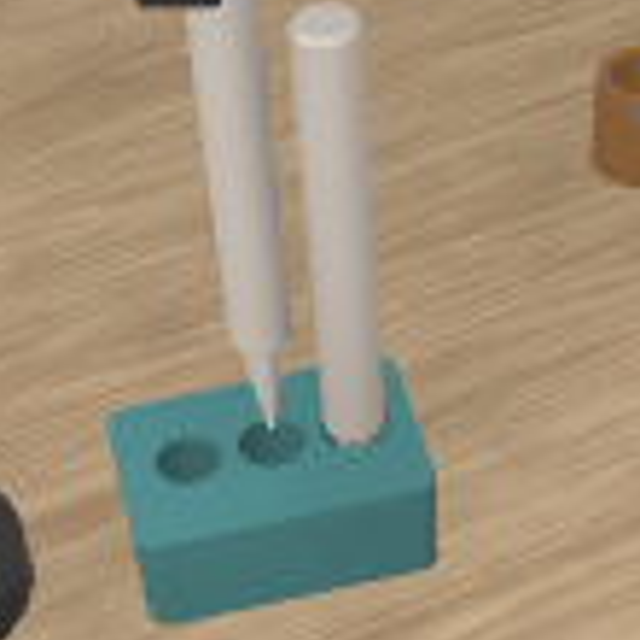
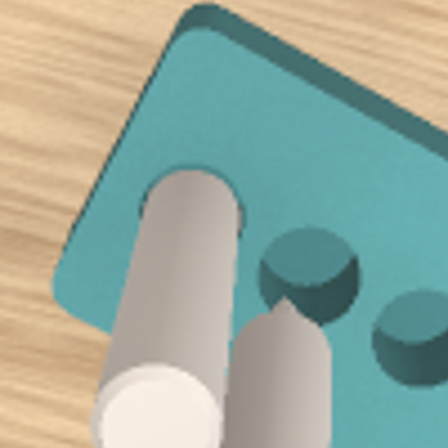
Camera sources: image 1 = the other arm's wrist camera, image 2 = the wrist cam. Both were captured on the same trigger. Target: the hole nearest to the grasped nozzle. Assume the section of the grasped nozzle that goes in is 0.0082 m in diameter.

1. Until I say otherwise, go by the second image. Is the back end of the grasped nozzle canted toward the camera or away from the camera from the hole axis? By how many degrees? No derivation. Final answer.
away, 1°

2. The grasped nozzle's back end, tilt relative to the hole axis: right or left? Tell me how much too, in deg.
left, 1°

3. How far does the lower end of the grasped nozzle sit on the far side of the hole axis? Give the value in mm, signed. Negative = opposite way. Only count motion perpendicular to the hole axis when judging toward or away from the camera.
3

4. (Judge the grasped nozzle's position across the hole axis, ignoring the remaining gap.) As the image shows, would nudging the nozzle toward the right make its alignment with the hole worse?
No

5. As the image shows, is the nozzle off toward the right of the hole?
No

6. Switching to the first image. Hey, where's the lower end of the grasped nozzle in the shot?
(271, 425)

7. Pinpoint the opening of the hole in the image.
(271, 442)

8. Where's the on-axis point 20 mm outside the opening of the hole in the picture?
(260, 355)

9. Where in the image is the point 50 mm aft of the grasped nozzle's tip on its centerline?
(242, 180)

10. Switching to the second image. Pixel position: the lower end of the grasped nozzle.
(285, 305)

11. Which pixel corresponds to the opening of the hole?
(309, 278)

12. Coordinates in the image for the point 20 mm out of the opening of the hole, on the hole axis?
(310, 325)

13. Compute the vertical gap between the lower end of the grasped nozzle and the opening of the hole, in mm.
0 mm

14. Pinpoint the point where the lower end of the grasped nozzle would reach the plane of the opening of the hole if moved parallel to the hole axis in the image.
(285, 304)

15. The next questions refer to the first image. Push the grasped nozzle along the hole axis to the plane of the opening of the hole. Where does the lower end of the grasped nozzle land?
(271, 426)

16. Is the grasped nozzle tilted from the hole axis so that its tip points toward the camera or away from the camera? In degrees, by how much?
toward, 2°

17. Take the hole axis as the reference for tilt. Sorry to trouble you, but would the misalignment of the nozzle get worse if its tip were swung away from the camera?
No
